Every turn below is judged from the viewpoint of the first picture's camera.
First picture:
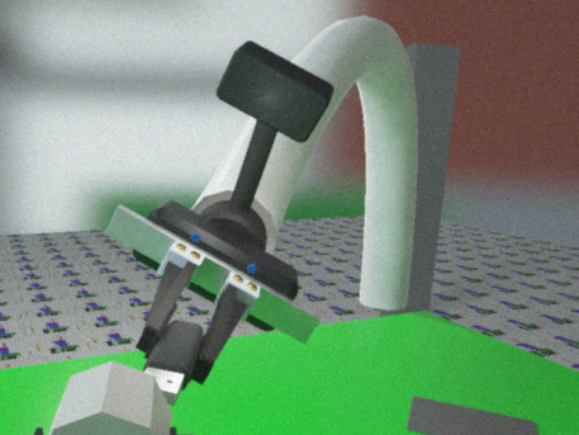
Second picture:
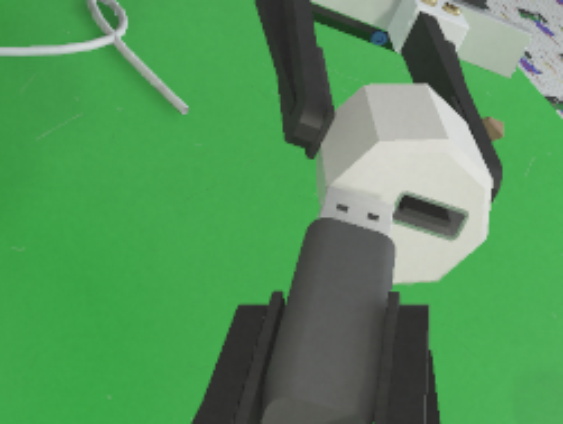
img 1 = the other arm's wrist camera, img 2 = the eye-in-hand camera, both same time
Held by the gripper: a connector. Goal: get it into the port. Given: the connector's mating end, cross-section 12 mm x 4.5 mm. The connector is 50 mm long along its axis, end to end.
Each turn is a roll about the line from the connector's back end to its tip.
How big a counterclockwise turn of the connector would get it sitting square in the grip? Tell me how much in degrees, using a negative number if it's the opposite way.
-19
